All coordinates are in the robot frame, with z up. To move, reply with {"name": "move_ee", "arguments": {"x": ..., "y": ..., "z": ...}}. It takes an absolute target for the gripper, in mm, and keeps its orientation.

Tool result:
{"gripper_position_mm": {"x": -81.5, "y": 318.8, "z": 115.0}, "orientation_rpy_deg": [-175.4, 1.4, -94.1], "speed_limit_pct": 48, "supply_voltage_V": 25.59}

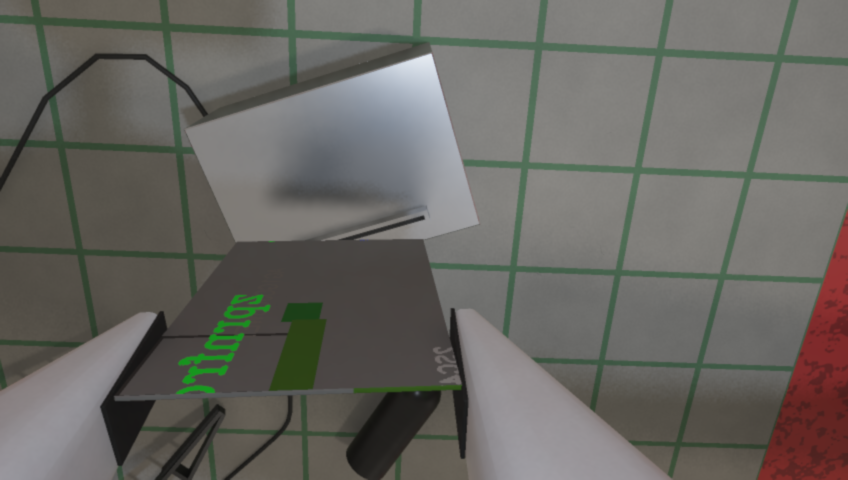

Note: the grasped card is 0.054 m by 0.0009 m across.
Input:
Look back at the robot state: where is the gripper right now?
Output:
{"x": -81.5, "y": 318.8, "z": 115.0}
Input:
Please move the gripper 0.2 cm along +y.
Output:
{"name": "move_ee", "arguments": {"x": -81.5, "y": 320.8, "z": 115.0}}
